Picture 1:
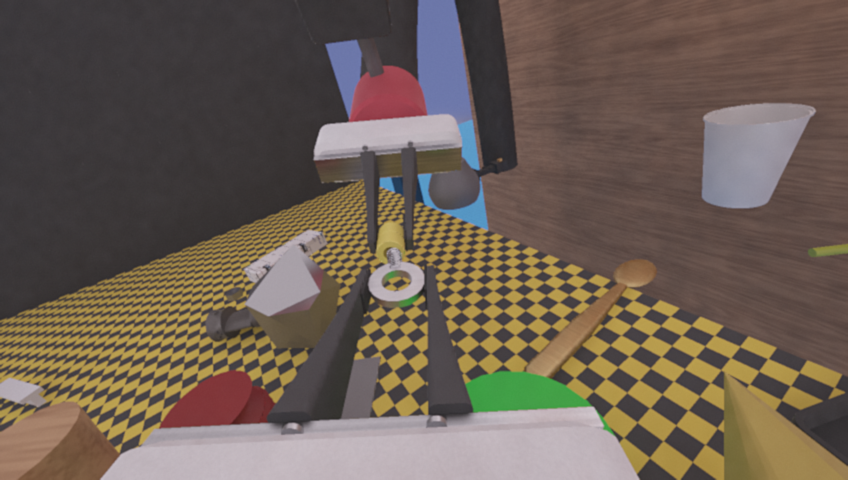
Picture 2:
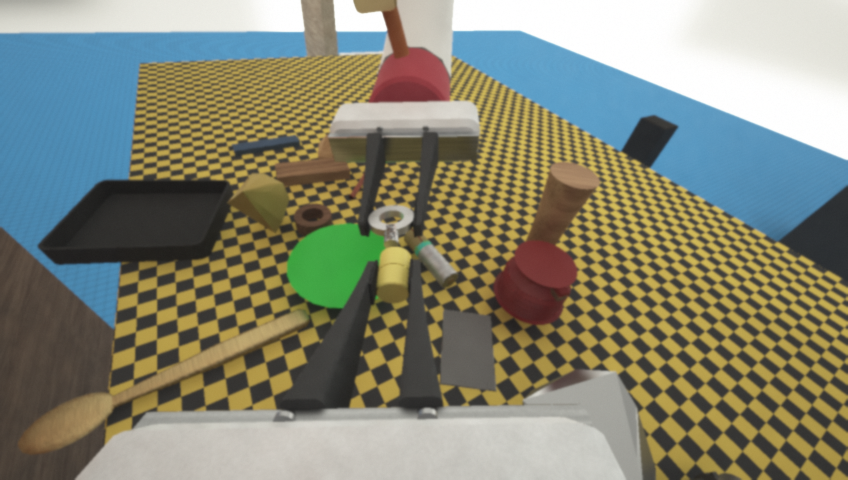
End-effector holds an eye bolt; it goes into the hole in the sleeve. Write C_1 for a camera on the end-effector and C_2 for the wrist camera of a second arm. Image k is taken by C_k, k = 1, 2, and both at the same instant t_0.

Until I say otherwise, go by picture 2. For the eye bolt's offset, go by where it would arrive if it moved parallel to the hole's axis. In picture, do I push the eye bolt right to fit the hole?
Yes
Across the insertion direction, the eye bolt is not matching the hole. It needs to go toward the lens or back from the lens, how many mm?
Back from the lens, 2.9 mm.
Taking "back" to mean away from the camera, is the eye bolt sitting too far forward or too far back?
too far forward
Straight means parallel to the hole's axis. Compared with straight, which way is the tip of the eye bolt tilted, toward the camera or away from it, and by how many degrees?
Toward the camera, 7°
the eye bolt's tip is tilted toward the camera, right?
yes
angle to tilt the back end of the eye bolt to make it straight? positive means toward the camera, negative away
+7°
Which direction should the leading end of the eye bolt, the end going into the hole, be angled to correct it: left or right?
left
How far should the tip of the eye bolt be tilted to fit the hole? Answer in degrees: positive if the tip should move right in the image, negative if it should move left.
-3°
